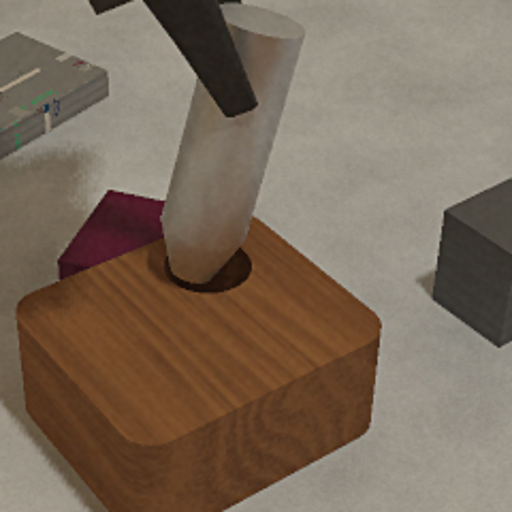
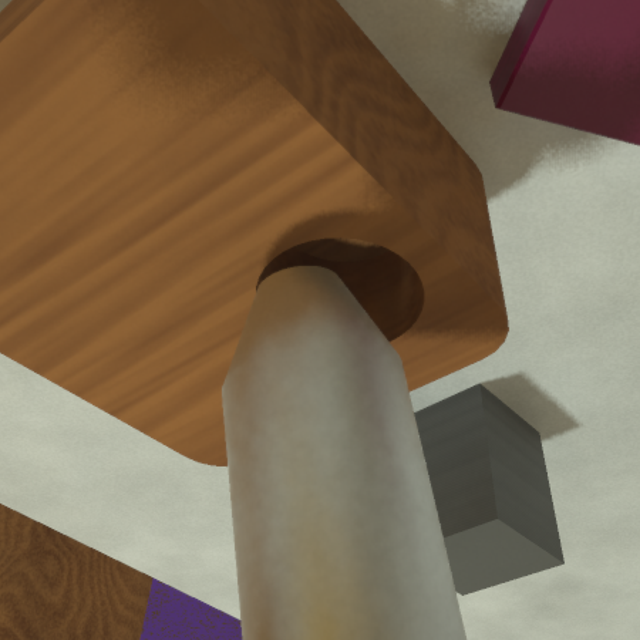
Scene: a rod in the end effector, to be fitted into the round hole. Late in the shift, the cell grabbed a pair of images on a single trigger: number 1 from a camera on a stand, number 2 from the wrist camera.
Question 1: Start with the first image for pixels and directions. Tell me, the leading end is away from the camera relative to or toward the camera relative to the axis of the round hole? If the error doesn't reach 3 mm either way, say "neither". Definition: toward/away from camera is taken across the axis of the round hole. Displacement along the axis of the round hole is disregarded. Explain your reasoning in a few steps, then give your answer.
The first image: leading end at (191, 272), round hole at (207, 265)
The second image: leading end at (298, 288), round hole at (340, 299)
Let g be the gap along the axis, d the offset away from the first image's camera, and s the offset to the right in the first image
s ≈ -4.9 mm
In the first image it looks -2.0 mm out along the axis: 0.79 g + 0.62 d = -2.0
In the second image it looks -6.2 mm across the axis (right is positive): 0.99 d + 0.1 s = -6.2
Solving: g = 2.0 mm, d = -5.8 mm
So: toward
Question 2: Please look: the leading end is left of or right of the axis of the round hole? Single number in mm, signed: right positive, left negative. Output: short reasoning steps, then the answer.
Leading end at (191, 272), round hole at (207, 265)
Gap along the axis ≈ 2.0 mm
Pushed straight in, it lands at (191, 277)
Its miss has a component of 16.7 px left
Scale that way ≈ 3.41 px/mm
Offset = 16.7 / 3.41 = 4.9 mm
So: -4.9
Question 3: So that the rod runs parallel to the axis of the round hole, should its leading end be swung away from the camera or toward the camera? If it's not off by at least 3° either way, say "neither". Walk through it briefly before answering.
If it were straight, the rod would be seen about 52° from end-on
It's seen about 63° from end-on
Its back end leans 63 - 52 = 11° away from the camera, so its leading end points toward the camera
So: away
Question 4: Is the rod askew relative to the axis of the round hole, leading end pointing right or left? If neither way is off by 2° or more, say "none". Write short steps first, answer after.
Leading end at (191, 272)
50 mm back along its center line: (234, 115)
If it were straight, that would be at (191, 125)
The difference has a component of 43.5 px right
At about 3.69 px/mm, that's 43.5 / 3.69 = 11.8 mm
Its back end leans asin(11.8 / 50) = 14° that way, so its leading end points left
So: left
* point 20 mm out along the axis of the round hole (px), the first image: (208, 210)
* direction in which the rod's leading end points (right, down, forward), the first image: [-0.24, 0.87, 0.43]
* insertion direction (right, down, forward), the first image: [-0.01, 0.80, 0.60]
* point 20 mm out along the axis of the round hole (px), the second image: (335, 409)
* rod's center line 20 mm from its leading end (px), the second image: (319, 416)
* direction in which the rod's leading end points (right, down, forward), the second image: [-0.19, -0.81, 0.55]
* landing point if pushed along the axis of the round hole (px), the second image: (299, 278)
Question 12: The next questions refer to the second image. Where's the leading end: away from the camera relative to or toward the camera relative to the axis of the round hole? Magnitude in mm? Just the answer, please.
toward, 4.0 mm
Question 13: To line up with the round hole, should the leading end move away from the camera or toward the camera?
away
